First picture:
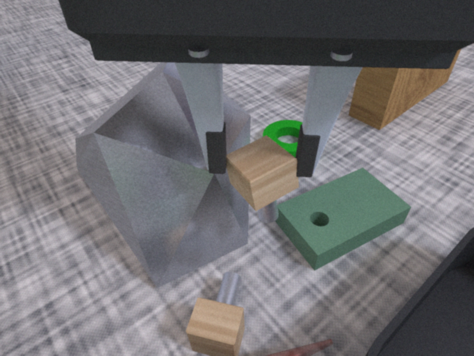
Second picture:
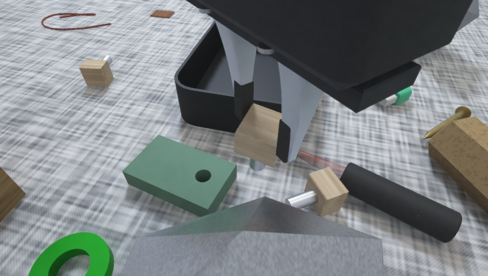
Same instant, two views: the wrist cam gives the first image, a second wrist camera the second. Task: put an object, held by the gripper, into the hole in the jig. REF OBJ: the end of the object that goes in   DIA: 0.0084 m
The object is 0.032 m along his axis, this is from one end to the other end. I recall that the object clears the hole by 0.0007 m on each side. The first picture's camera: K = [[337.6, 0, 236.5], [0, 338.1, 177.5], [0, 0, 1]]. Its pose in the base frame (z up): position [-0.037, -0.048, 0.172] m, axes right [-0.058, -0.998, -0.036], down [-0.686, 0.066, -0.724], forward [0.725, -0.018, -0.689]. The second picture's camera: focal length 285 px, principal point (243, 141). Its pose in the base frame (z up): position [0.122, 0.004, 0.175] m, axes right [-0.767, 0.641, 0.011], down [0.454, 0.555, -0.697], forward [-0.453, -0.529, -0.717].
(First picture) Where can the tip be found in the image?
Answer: (268, 215)
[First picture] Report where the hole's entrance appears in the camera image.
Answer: (319, 218)
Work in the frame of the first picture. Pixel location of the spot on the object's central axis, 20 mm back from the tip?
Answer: (262, 181)
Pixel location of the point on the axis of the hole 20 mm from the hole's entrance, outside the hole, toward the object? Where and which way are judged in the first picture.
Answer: (325, 191)
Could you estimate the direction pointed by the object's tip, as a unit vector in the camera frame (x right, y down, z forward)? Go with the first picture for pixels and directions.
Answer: [0.17, 0.74, 0.65]
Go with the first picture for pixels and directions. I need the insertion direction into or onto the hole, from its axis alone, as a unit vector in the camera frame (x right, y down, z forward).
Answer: [0.04, 0.72, 0.69]
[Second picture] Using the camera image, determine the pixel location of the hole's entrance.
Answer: (203, 175)
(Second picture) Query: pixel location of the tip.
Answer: (257, 164)
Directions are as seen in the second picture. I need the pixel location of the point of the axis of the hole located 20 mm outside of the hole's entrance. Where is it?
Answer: (199, 153)
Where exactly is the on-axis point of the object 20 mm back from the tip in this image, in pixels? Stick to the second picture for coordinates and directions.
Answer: (261, 141)
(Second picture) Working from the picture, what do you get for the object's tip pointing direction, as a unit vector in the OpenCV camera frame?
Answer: [-0.07, 0.60, 0.80]
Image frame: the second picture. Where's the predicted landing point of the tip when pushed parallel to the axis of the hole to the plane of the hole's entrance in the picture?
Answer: (255, 192)
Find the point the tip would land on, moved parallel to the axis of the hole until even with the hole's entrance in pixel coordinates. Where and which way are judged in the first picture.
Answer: (267, 250)
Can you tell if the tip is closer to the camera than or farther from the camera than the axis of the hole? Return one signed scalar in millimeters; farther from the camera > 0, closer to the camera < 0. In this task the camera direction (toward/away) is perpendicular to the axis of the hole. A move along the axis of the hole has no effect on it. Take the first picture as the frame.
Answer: -24.2
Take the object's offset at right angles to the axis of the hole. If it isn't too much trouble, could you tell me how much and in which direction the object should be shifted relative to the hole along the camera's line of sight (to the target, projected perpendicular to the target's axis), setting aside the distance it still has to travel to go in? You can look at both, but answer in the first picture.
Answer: 24.2 mm away from the camera
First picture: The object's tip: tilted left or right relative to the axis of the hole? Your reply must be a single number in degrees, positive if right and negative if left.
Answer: 8.1
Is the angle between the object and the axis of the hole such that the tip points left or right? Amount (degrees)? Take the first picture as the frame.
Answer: 8.1 deg right
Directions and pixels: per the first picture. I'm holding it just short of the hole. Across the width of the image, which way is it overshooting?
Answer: To the left.
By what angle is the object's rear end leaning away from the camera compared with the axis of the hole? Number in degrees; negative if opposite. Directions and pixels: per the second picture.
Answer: -7.7
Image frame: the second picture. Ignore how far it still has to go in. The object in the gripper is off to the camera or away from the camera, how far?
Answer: To the camera, 14.0 mm.
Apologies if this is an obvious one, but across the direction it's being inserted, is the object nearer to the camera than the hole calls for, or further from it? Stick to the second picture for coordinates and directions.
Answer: nearer
